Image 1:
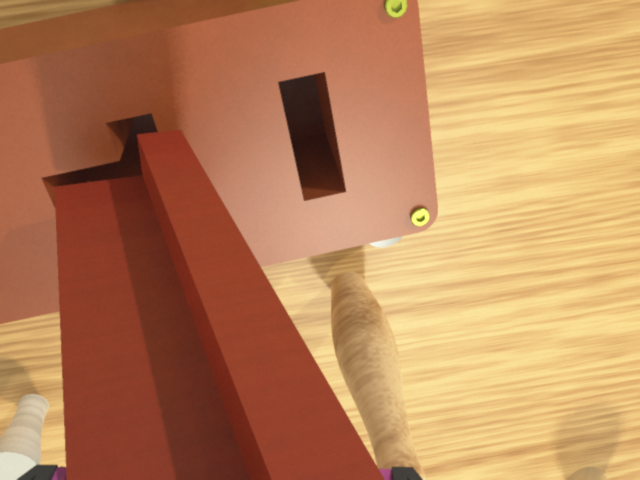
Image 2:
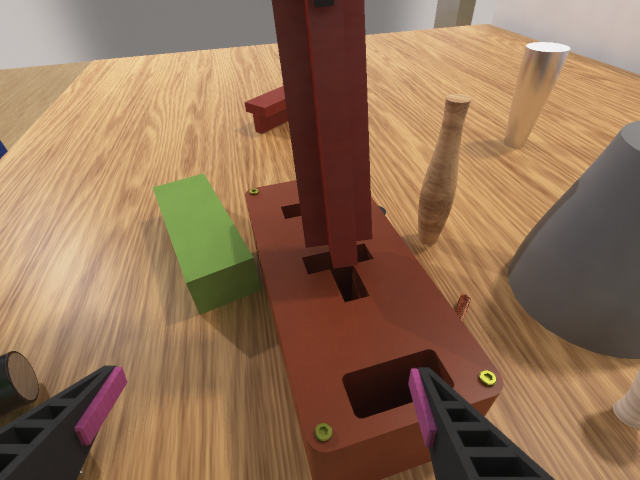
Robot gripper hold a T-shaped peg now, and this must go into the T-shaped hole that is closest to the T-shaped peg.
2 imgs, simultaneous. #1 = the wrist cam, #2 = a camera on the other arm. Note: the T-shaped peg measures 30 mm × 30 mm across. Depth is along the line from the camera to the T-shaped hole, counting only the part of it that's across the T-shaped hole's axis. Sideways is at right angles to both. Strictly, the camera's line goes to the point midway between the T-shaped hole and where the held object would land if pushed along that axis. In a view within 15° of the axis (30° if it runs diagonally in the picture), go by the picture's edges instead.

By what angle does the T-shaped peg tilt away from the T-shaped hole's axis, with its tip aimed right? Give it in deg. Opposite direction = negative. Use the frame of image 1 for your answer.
-11

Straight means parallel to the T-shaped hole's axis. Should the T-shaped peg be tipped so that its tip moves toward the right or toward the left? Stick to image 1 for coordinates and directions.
Its tip should move toward the right.

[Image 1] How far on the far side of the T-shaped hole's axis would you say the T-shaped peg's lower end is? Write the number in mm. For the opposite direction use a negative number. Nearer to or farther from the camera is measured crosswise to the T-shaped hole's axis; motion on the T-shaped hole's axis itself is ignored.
-3.0

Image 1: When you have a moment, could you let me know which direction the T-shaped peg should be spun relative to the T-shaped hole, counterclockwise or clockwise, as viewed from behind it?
Counterclockwise

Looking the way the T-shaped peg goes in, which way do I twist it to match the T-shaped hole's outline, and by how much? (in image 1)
Counterclockwise, 11°

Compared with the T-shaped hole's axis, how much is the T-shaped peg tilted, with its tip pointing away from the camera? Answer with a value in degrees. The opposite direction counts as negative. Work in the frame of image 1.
8

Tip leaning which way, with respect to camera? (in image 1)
Away from the camera.
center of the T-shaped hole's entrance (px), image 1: (110, 183)
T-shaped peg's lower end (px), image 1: (124, 196)
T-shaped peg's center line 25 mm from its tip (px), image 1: (136, 242)
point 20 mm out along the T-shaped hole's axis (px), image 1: (96, 221)
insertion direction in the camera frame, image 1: [-0.12, -0.50, 0.85]
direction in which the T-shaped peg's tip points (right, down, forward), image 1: [-0.35, -0.44, 0.83]
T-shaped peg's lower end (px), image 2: (340, 248)
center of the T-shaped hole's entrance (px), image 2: (344, 273)
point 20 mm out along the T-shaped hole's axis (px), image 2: (345, 238)
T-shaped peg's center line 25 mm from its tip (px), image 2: (336, 194)
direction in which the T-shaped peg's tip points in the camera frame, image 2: [0.10, 0.87, 0.48]
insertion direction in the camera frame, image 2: [0.04, 0.74, 0.67]
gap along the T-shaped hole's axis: 10.1 mm
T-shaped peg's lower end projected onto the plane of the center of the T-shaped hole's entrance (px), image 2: (340, 265)
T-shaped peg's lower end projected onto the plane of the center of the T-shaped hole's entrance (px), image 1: (129, 179)

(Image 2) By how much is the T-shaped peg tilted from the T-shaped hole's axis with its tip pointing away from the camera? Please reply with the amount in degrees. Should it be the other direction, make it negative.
-13
